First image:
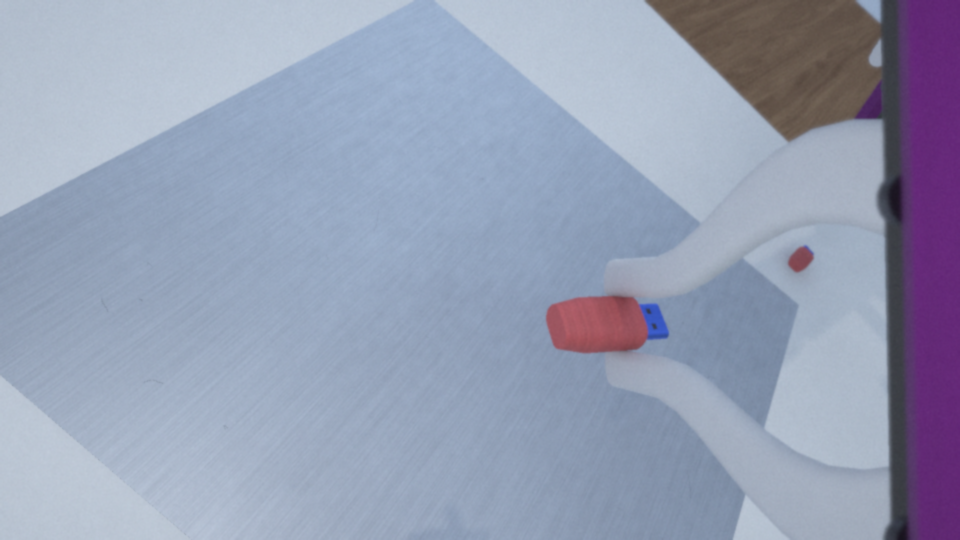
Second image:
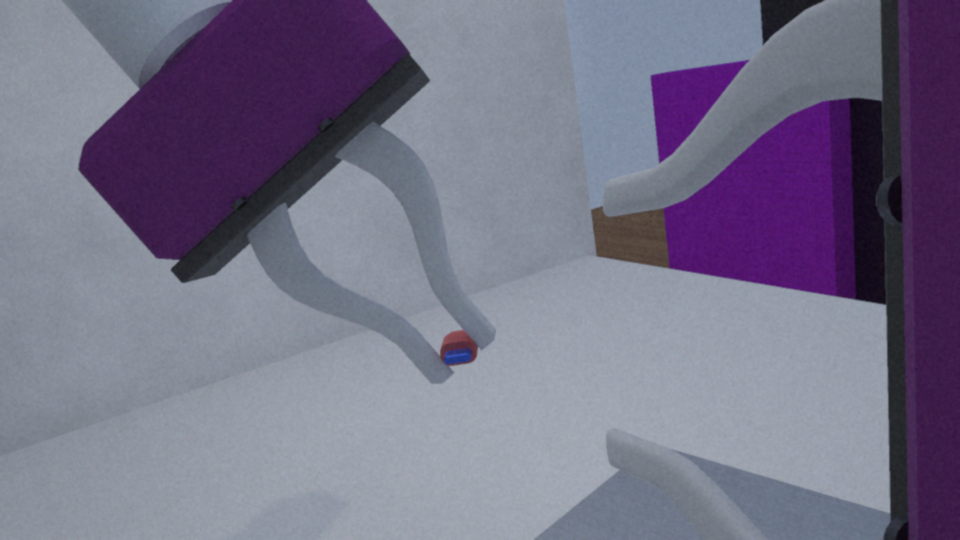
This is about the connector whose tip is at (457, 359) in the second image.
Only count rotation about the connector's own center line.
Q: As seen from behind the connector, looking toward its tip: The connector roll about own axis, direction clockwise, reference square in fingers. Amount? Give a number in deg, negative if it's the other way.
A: -31.4
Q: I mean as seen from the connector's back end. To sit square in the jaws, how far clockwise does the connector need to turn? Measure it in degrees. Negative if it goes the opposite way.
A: 31.4
